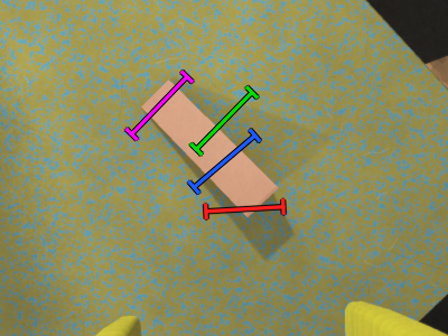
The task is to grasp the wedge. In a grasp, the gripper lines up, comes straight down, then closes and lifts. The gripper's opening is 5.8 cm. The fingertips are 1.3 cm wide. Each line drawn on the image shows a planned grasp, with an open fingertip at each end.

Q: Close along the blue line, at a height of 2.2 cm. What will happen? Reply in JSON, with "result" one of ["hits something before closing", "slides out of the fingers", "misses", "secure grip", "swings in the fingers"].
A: {"result": "secure grip"}
